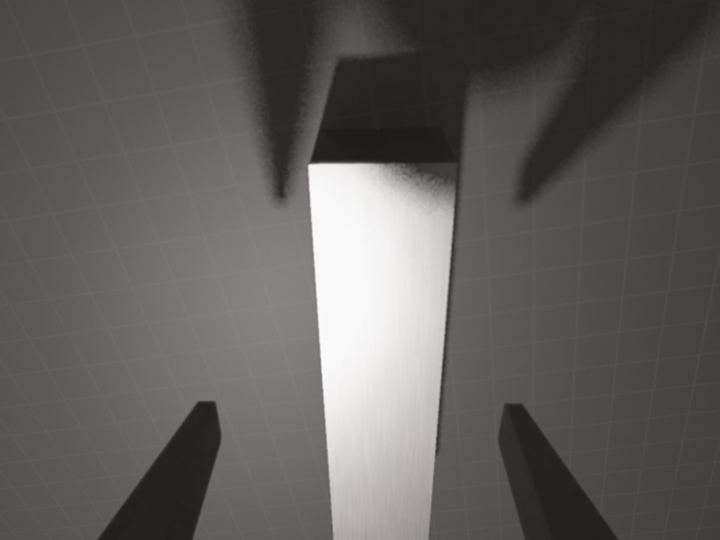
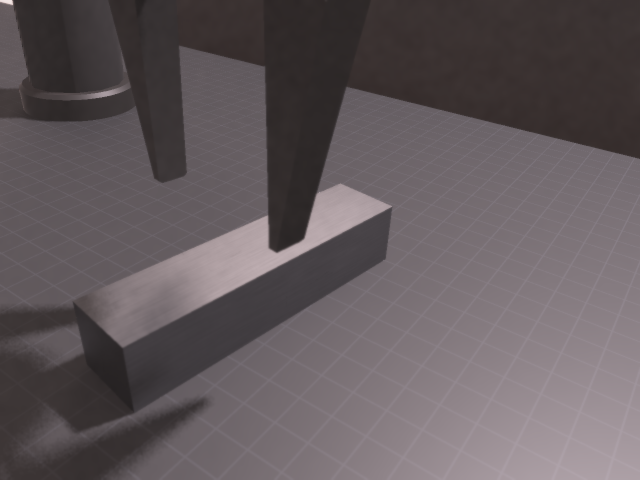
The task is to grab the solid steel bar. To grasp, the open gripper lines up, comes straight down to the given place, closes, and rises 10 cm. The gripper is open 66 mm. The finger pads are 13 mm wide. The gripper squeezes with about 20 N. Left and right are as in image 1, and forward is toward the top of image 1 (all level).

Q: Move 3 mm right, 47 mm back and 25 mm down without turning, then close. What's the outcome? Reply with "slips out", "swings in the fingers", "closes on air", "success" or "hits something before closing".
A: closes on air

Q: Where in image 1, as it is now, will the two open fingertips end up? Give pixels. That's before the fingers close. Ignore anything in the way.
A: [267, 467] and [473, 469]
